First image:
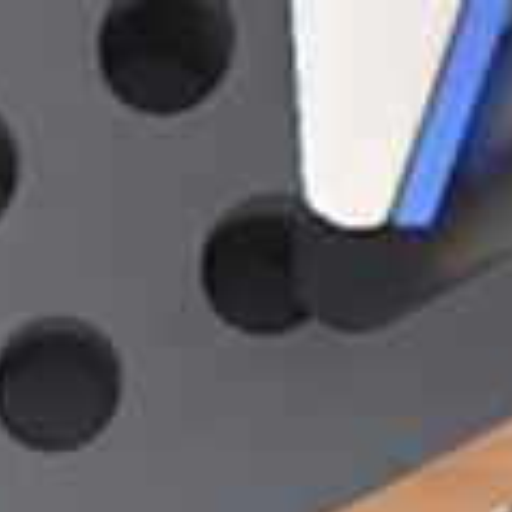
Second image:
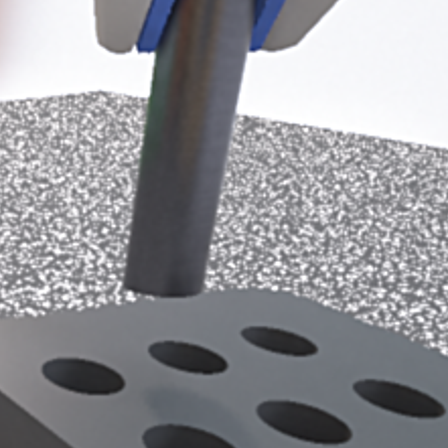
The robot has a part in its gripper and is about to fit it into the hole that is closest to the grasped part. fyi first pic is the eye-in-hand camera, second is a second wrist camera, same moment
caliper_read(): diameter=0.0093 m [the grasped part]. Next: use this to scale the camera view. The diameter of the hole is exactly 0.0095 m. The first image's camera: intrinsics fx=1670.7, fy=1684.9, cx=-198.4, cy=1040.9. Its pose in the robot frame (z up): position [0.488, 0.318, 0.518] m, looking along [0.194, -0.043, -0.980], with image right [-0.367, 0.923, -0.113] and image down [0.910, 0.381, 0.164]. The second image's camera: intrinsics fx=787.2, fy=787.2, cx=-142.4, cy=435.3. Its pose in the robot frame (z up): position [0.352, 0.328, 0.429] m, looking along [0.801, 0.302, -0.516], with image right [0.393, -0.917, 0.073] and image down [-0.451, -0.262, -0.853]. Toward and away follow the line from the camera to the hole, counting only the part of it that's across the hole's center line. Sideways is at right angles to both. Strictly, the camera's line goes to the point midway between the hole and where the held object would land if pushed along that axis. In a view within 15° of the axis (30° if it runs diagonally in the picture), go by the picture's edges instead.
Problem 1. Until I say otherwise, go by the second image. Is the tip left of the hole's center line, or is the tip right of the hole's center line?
left

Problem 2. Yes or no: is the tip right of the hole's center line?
no

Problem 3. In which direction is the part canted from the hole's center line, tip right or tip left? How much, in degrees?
right, 6°

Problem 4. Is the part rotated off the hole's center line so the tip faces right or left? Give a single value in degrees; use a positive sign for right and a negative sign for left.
6
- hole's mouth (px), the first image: (268, 264)
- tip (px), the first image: (362, 258)
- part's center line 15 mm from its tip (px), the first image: (441, 200)
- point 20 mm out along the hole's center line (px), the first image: (323, 165)
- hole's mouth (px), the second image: (187, 357)
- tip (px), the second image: (161, 286)
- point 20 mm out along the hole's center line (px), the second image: (240, 192)
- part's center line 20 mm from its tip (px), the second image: (191, 106)
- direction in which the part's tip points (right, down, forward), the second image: [0.01, 0.89, 0.46]
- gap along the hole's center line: 8 mm
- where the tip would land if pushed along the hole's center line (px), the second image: (144, 347)
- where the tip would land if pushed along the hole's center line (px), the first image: (338, 291)

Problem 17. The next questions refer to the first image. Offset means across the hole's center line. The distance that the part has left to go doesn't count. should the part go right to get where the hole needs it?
no
